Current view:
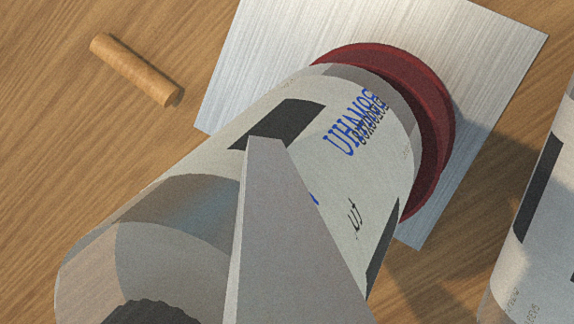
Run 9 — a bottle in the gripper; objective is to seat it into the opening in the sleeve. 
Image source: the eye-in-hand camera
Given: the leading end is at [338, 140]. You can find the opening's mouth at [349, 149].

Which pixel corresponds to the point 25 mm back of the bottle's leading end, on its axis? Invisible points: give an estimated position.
[315, 170]
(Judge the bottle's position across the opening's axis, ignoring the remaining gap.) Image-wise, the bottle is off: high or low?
High
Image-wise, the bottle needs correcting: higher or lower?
Lower
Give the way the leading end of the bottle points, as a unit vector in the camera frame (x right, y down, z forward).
[0.43, -0.31, 0.85]
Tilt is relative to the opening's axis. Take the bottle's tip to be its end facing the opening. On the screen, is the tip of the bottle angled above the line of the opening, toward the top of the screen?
Yes
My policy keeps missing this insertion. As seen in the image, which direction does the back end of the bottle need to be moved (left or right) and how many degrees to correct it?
Right, 2 degrees
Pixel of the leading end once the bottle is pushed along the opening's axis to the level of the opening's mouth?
[345, 131]
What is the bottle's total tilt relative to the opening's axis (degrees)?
5 degrees
